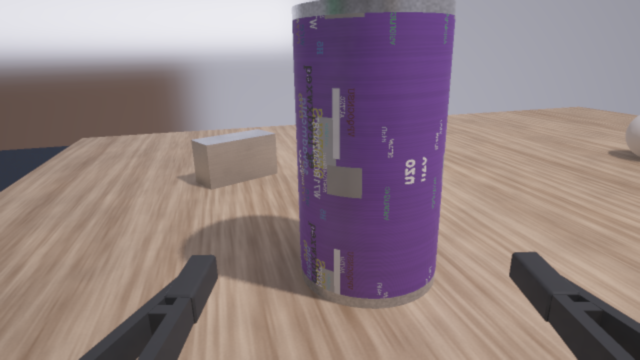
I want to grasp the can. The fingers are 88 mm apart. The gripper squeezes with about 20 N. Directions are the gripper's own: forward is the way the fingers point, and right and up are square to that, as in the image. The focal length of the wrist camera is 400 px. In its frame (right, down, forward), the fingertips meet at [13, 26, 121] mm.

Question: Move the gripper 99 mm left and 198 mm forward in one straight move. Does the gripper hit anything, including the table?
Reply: Yes
